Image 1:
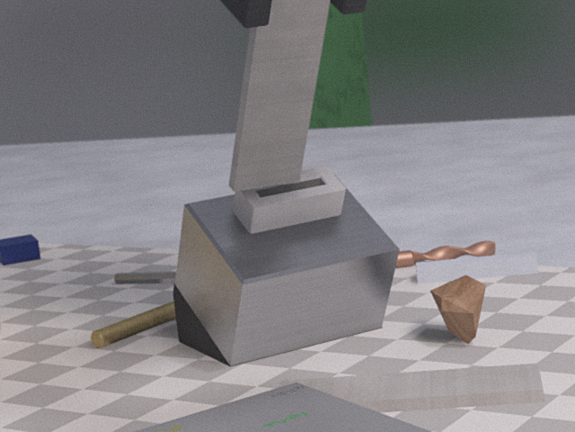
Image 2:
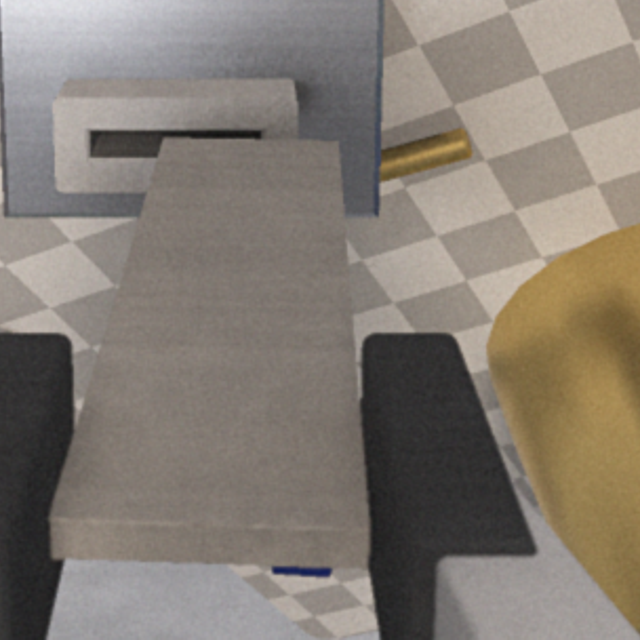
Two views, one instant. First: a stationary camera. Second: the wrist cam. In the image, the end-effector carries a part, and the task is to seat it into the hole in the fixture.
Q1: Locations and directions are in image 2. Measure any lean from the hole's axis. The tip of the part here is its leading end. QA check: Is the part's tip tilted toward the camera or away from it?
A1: The tip is tilted 4.6° toward the camera.
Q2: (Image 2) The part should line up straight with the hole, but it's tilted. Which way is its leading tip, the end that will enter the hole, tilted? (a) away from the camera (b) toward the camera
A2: b
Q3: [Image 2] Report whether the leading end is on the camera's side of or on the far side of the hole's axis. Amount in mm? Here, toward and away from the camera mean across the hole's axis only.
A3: 1 mm to the camera's side
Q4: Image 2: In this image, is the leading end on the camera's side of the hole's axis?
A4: yes
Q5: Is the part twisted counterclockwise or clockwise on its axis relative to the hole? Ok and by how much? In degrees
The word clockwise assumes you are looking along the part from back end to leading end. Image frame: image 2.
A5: 0.0 degrees
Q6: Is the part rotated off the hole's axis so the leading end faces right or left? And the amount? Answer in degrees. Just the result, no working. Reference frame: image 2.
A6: 2.4 degrees right
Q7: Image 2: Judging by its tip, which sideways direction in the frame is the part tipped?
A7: Right
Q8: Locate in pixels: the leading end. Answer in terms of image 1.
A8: [264, 184]
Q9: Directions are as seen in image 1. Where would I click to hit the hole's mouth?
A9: [291, 186]
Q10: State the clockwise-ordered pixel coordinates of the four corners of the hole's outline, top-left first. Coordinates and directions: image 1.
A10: [255, 189], [320, 176], [326, 183], [260, 196]
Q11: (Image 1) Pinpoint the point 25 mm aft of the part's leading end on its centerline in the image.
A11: [273, 125]
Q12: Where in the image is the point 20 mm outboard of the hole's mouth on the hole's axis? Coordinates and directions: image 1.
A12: [298, 142]
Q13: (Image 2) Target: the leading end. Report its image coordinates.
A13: [250, 151]
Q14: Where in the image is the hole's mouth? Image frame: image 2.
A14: [175, 145]
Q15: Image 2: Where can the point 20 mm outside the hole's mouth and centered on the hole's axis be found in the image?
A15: [168, 187]
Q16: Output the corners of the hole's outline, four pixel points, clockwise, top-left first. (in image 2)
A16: [88, 131], [262, 131], [262, 159], [89, 159]
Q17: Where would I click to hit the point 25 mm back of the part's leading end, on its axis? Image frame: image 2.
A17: [243, 220]
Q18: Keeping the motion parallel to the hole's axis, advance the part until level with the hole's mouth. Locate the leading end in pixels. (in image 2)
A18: [250, 143]
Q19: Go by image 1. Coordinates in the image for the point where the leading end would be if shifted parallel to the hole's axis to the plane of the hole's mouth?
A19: [263, 192]
